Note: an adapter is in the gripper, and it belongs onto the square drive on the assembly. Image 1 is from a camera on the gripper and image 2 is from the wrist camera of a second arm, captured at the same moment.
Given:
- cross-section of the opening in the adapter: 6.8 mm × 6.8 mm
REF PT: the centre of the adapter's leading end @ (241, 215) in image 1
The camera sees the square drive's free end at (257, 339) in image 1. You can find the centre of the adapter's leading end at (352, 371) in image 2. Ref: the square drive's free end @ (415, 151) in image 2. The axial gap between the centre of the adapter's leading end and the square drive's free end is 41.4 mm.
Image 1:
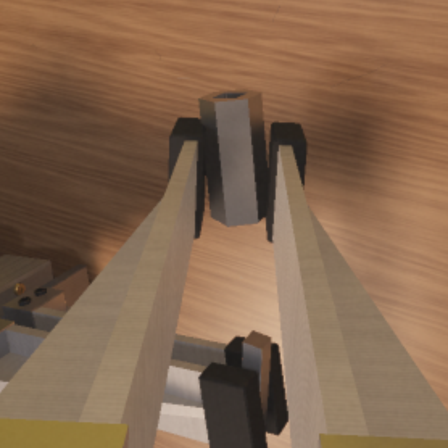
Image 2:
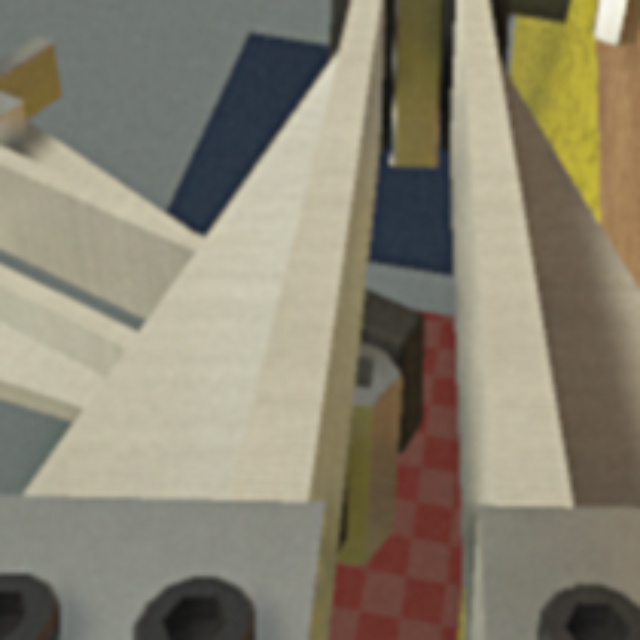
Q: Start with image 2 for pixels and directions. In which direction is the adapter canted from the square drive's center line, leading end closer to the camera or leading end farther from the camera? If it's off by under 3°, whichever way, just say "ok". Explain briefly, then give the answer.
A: Leading end at (352, 371)
20 mm back along its center line: (348, 471)
If it were straight, that would be at (351, 457)
The difference has a component of 14.6 px closer to the camera
At about 5.43 px/mm, that's 14.6 / 5.43 = 2.7 mm
Its tail end leans asin(2.7 / 20) = 8° that way, so its leading end points farther from the camera
So: farther
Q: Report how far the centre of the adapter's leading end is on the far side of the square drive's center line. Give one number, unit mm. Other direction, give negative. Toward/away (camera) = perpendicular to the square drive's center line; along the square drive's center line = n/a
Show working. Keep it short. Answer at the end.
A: Image 2: leading end at (352, 371), square drive at (415, 151)
Image 1: leading end at (241, 215), square drive at (257, 339)
Let g be the gap along the axis, d the offset away from image 2's camera, and s the offset to the right in image 2
s ≈ -8.6 mm
In image 2 it looks 34.0 mm out along the axis: 0.78 g - 0.62 d - 0.02 s = 34.0
In image 1 it looks -5.9 mm across the axis (right is positive): 0.89 d + 0.46 s = -5.9
Solving: g = 41.6 mm, d = -2.2 mm
So: -2.2
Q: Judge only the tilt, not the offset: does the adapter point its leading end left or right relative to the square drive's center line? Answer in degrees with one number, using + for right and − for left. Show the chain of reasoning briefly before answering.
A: Leading end at (352, 371)
20 mm back along its center line: (348, 471)
If it were straight, that would be at (351, 457)
The difference has a component of 2.9 px left
At about 6.12 px/mm, that's 2.9 / 6.12 = 0.5 mm
Its tail end leans asin(0.5 / 20) = 1° that way, so its leading end points right
So: 1
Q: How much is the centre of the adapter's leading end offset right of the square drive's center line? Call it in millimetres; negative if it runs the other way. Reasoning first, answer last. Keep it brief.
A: Leading end at (352, 371), square drive at (415, 151)
Gap along the axis ≈ 41.4 mm
Pushed straight on, it lands at (354, 161)
Its miss has a component of 60.8 px left
Scale that way ≈ 7.05 px/mm
Offset = 60.8 / 7.05 = 8.6 mm
So: -8.6
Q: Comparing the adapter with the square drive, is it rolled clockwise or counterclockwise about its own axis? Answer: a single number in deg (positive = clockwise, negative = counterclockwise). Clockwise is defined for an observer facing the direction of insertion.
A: -2
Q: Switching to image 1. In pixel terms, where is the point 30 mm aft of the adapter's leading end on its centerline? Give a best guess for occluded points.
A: (230, 101)
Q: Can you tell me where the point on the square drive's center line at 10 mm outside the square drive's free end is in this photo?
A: (259, 308)
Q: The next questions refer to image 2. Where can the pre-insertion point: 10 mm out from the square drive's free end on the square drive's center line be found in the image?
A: (413, 206)
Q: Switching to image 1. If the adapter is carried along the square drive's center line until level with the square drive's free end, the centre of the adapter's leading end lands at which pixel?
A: (235, 353)
